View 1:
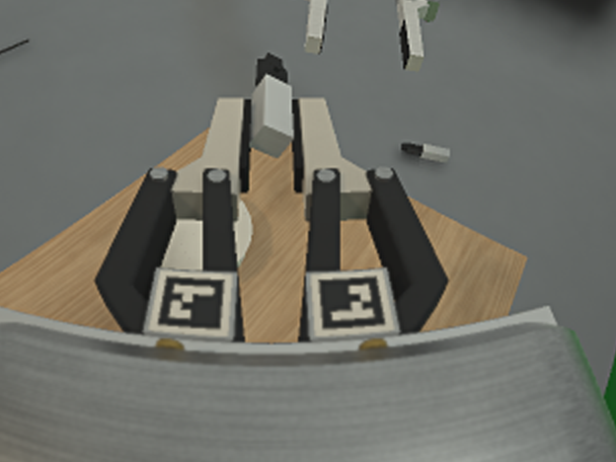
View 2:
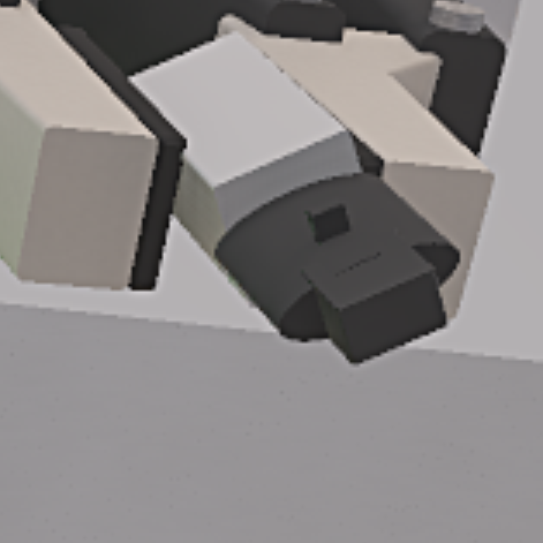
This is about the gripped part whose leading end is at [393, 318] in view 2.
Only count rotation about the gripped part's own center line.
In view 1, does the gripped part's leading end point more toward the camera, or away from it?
away
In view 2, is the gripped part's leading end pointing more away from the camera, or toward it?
toward
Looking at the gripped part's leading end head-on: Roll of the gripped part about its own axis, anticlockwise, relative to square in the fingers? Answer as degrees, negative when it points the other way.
30
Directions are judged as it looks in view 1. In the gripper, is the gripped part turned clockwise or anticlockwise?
clockwise
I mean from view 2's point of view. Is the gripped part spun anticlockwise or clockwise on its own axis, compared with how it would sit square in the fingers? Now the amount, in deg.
30° anticlockwise
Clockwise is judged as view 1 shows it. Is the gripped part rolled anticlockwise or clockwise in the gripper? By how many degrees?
30° clockwise
